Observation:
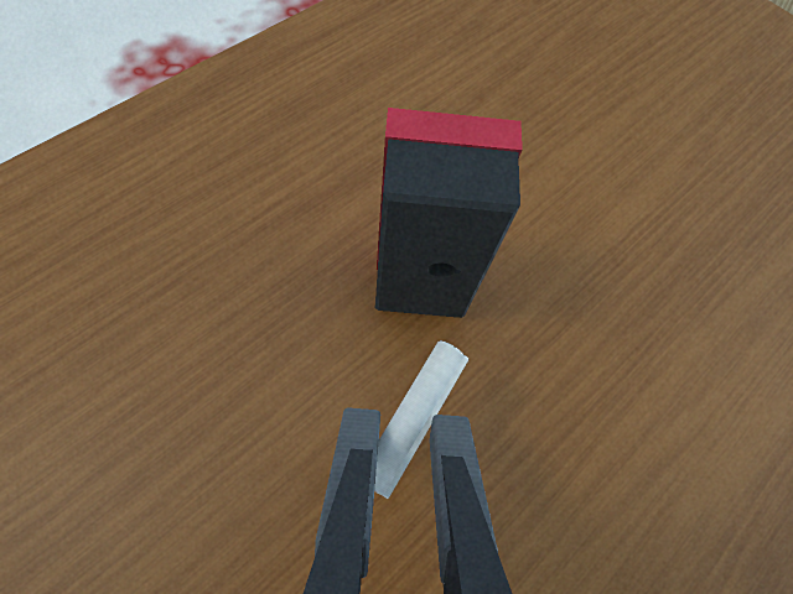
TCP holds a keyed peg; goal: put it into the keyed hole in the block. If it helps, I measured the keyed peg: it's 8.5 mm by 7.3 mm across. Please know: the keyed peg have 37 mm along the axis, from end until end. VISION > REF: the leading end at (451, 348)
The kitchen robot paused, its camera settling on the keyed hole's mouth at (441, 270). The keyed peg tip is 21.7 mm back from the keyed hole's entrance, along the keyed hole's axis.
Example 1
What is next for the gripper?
Swing the keyed peg's back end 28° right and 5° to the near side, pivoting on its leading end. Shift the keyed peg 0.31 cm left. Then push it straight in.
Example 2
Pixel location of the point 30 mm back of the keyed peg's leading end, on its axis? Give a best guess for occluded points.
(386, 459)
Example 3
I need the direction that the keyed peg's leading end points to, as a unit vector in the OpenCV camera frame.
[0.52, -0.81, 0.26]
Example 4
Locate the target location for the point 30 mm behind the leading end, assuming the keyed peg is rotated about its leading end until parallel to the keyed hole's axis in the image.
(448, 479)
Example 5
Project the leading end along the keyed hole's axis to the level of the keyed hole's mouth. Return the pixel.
(453, 270)
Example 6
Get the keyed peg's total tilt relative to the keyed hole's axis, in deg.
29°
